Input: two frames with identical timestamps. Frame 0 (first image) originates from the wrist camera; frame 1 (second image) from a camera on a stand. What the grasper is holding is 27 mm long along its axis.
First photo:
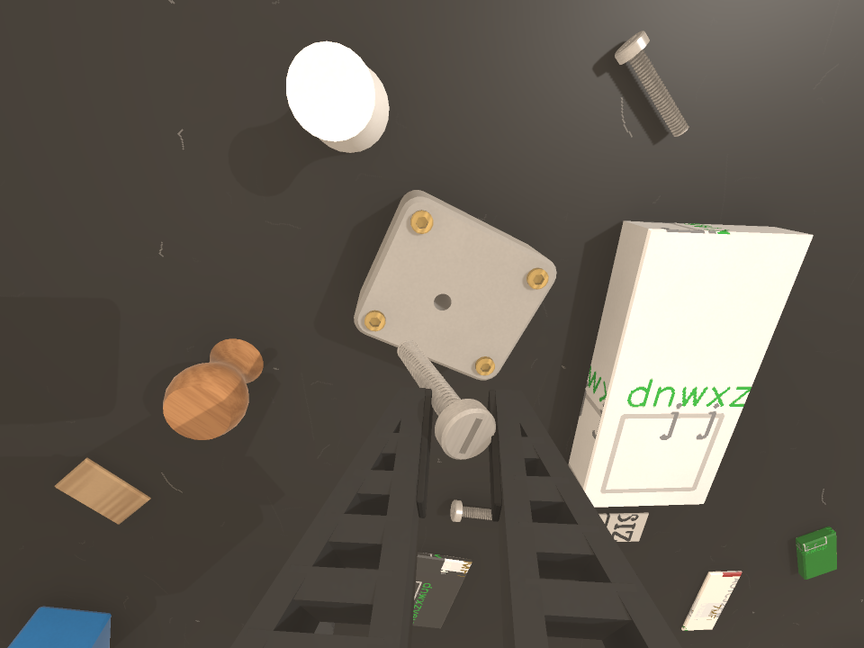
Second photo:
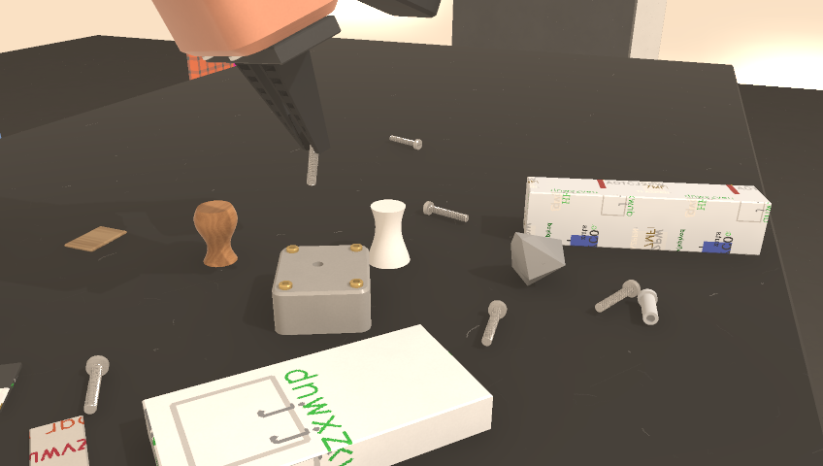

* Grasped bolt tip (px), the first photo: (407, 349)
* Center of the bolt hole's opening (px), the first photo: (442, 302)
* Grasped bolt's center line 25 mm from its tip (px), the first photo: (463, 426)
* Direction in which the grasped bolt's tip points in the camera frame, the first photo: [-0.35, -0.35, 0.87]
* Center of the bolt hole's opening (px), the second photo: (318, 264)
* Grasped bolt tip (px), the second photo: (311, 183)
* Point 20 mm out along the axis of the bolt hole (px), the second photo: (315, 220)
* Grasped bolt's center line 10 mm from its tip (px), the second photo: (313, 163)
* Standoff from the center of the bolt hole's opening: 32.7 mm
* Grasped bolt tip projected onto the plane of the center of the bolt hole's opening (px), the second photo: (315, 253)
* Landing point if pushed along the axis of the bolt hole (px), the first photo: (403, 292)
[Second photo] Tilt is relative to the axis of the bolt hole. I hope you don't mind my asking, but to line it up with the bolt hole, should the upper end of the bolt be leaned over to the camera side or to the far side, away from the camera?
Far side
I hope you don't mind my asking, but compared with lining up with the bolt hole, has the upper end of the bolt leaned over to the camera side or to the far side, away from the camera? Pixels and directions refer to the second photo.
Camera side
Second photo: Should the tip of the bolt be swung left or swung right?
It should be swung right.
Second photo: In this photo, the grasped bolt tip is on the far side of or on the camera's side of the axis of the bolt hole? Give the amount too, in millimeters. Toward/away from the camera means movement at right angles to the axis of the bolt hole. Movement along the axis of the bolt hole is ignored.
Far side, 10.4 mm
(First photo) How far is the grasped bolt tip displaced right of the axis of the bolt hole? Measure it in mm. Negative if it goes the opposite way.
-9.4
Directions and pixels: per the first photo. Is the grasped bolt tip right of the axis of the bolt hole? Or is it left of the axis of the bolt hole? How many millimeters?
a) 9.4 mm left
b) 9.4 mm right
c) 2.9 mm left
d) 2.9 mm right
a
